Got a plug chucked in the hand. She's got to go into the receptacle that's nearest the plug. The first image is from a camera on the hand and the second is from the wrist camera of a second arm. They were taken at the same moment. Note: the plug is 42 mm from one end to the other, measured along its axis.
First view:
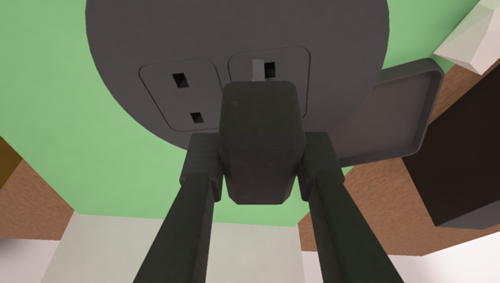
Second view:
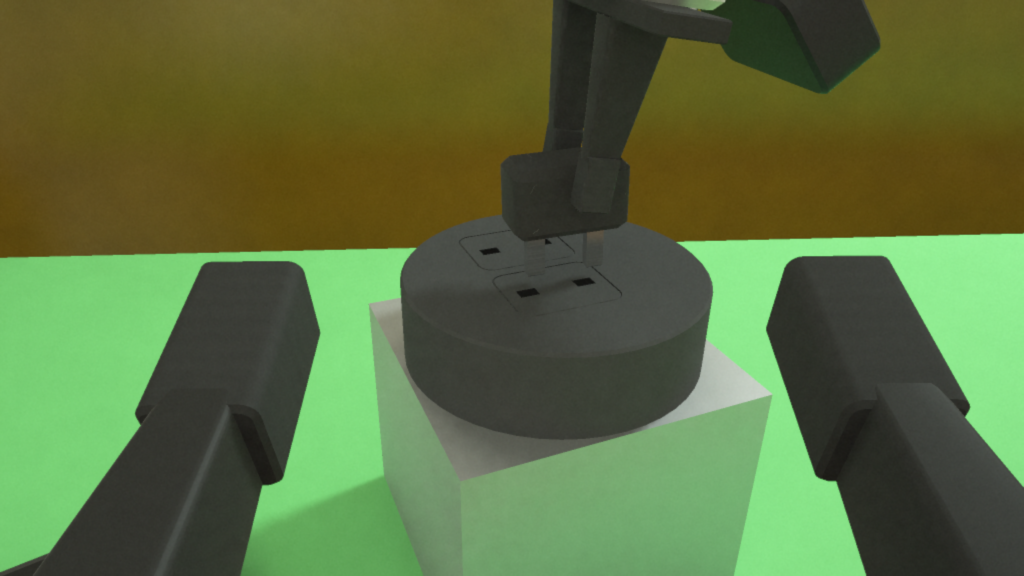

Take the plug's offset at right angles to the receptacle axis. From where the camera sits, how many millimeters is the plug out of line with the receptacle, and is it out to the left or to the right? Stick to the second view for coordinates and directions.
2 mm, to the right

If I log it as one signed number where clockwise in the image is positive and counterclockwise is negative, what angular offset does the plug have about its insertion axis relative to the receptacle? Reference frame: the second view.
7°

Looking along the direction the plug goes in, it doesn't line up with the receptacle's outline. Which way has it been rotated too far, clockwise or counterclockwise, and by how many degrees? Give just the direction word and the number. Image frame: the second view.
clockwise 7

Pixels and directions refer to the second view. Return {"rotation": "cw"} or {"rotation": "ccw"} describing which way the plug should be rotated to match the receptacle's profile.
{"rotation": "ccw"}

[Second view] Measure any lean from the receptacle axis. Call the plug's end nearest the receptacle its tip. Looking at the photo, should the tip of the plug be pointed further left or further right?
It should be pointed further left.

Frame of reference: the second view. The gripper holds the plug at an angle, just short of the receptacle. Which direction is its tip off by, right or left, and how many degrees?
Right, 2 degrees

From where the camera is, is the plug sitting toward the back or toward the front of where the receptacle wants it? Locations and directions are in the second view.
back

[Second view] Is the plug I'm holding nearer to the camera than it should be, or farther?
It's farther than it should be.

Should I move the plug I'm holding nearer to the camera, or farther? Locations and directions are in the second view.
I should move it nearer.
